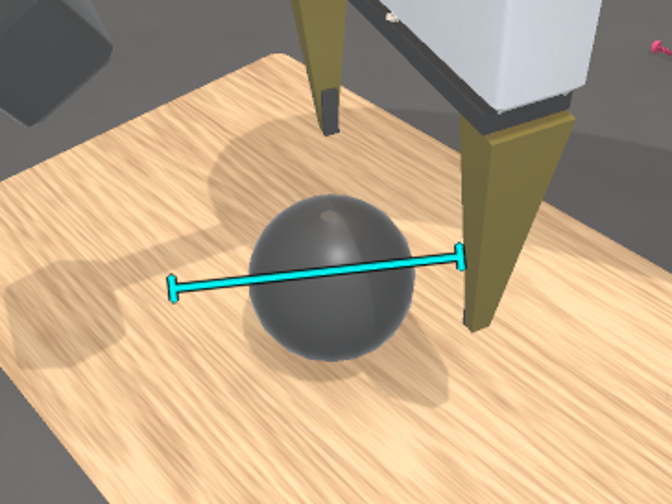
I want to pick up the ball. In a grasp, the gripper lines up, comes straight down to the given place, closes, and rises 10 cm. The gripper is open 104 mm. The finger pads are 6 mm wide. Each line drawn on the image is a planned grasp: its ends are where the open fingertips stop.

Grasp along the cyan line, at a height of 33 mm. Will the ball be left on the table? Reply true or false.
false
